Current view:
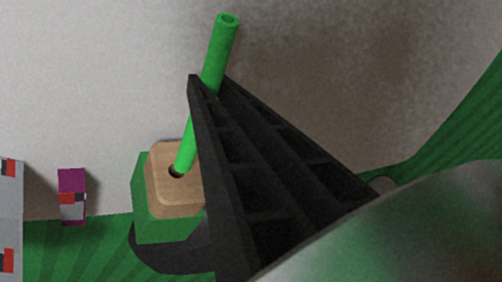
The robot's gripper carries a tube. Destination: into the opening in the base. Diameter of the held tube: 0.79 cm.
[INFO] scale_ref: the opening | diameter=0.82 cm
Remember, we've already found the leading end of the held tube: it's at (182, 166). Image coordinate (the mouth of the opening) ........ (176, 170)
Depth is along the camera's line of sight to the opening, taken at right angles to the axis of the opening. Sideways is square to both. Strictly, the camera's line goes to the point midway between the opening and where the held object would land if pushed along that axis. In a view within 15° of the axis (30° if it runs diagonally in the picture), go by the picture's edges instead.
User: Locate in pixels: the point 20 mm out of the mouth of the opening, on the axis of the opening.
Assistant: (186, 150)

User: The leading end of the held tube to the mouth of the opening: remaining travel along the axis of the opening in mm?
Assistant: 12 mm

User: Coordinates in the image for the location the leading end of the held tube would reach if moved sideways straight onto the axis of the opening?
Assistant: (182, 158)

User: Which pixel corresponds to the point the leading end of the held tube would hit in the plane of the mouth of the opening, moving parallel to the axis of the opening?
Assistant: (176, 178)

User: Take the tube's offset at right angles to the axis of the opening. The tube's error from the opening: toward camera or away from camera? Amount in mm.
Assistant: Toward camera, 4 mm.

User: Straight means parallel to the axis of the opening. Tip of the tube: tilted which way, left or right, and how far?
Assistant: 5° to the right

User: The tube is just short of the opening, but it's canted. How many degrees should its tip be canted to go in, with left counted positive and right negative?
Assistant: +5°

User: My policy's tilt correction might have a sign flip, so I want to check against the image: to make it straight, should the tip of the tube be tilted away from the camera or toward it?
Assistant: The tip should be tilted away from the camera.

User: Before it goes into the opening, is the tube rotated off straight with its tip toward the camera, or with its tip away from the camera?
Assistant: It's rotated with its tip toward the camera.
